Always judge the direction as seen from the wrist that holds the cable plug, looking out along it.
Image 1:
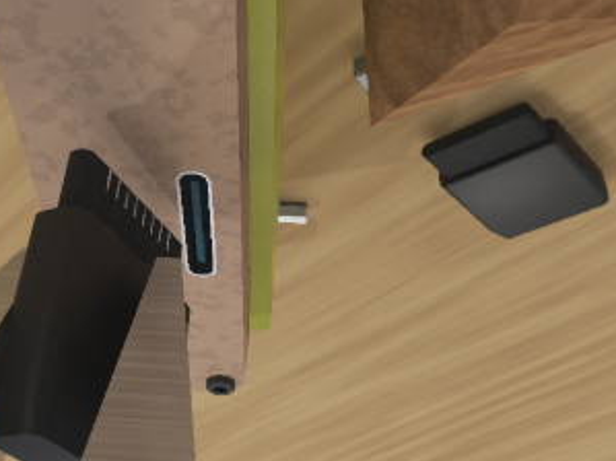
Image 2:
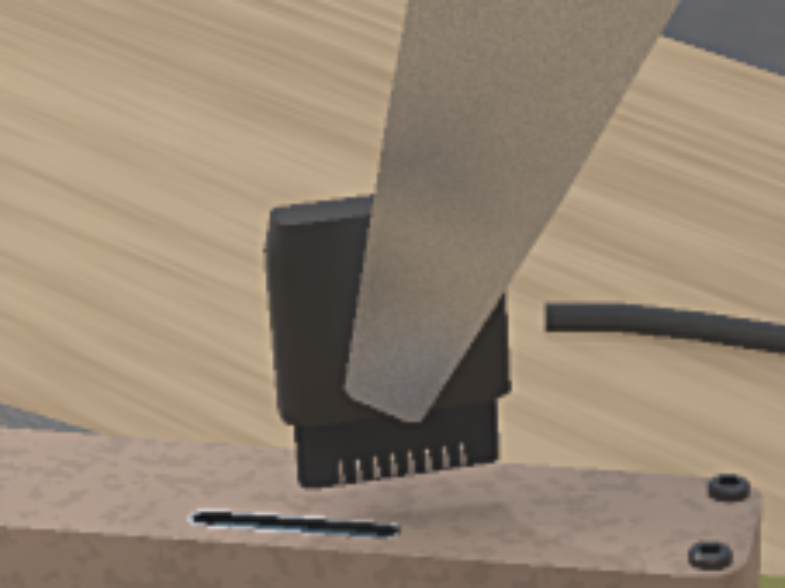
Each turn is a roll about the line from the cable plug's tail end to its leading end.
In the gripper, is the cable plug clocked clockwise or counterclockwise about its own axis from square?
counterclockwise
